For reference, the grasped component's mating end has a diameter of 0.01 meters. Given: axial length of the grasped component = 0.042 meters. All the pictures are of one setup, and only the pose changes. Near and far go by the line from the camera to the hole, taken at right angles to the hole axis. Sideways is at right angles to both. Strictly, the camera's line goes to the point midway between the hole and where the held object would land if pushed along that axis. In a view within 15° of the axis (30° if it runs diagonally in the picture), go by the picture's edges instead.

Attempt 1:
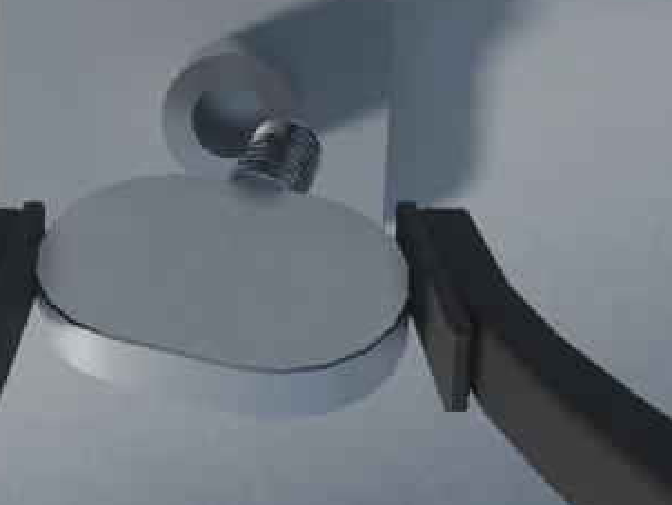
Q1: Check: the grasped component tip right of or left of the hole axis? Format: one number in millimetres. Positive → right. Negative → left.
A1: 8.7
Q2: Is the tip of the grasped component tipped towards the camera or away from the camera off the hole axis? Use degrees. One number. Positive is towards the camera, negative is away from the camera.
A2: 16.0
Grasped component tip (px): [287, 148]

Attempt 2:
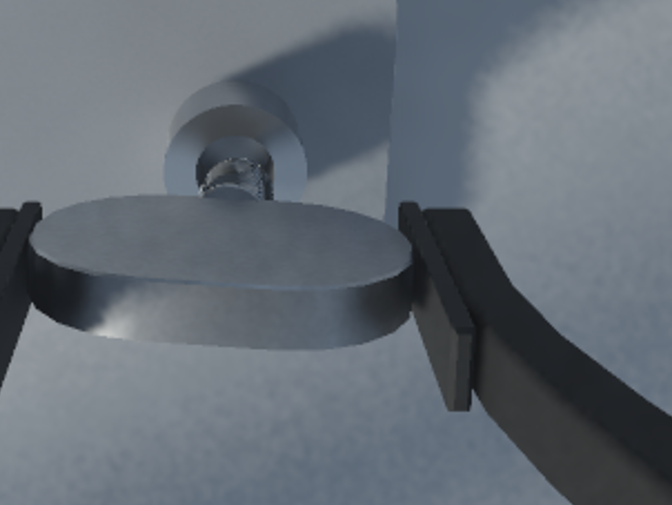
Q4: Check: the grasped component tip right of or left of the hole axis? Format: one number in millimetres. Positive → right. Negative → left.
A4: 0.3
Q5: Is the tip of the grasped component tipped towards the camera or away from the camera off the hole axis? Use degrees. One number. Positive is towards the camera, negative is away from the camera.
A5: -9.3
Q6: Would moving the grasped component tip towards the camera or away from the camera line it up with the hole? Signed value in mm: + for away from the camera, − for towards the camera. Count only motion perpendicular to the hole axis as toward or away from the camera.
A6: -1.4
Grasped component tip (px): [238, 192]

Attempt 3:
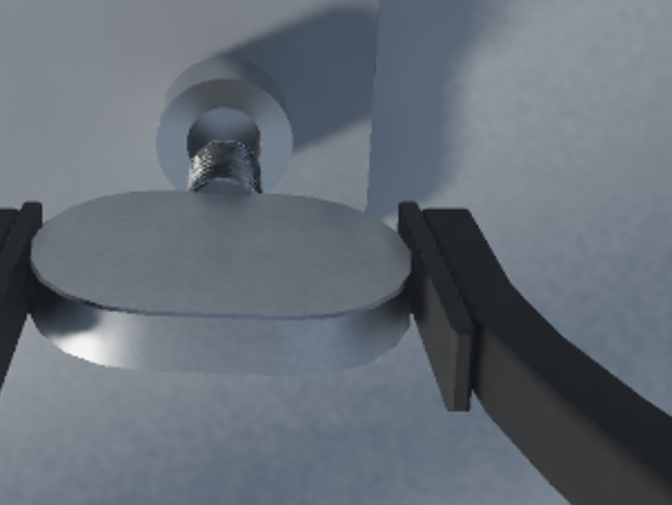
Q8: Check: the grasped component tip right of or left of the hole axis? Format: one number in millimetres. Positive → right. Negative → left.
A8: 0.1
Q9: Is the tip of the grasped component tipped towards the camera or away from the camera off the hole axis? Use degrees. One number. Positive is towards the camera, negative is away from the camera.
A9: -1.2
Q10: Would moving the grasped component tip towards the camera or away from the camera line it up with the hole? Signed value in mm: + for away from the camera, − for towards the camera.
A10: 0.0
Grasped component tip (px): [225, 172]

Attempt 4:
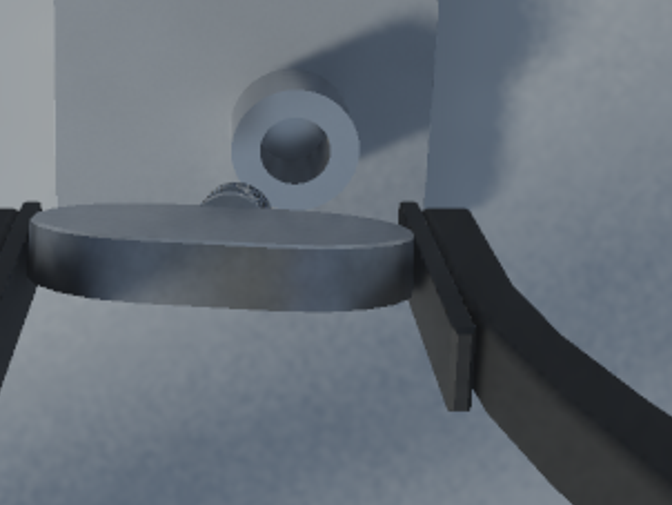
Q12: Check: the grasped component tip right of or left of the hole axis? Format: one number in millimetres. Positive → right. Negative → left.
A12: -9.6
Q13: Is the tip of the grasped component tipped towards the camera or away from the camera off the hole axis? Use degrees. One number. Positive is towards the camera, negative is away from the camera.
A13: -19.3
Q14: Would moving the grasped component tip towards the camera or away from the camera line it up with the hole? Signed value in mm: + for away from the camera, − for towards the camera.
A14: -0.4
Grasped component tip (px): [236, 217]

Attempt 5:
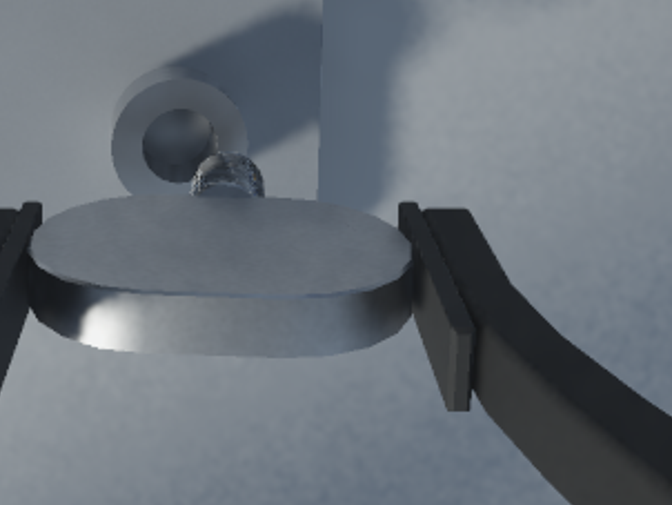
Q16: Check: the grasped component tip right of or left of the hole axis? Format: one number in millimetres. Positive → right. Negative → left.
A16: 4.3
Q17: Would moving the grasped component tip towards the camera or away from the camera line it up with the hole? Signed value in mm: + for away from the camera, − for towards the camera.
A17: -4.6
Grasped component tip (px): [228, 185]

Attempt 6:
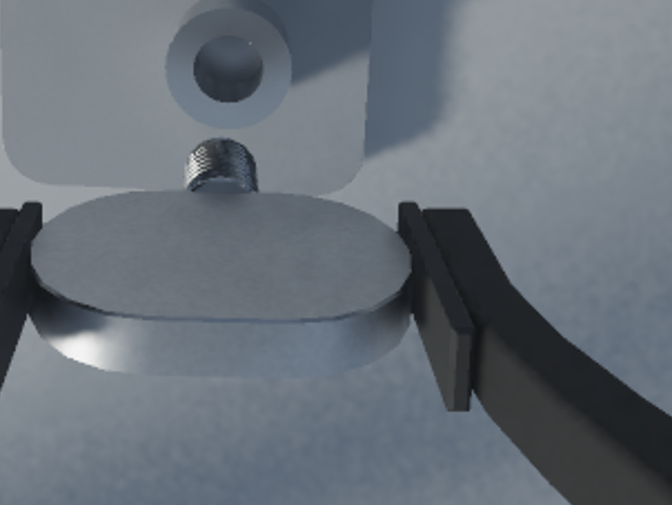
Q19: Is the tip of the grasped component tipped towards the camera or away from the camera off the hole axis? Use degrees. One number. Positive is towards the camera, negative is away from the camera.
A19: -0.3
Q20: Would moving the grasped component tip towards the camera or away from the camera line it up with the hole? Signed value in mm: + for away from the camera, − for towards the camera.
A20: -7.1
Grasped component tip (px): [220, 169]

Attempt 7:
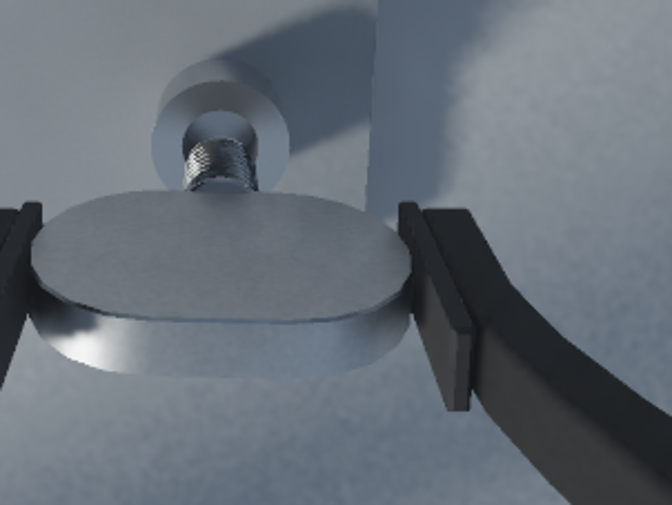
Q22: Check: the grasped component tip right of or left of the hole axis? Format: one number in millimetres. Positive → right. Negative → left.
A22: 0.0
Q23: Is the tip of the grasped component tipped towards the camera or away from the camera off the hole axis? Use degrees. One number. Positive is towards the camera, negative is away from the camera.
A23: 0.0
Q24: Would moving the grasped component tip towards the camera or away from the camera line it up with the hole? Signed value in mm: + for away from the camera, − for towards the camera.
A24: 0.0
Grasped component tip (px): [220, 169]
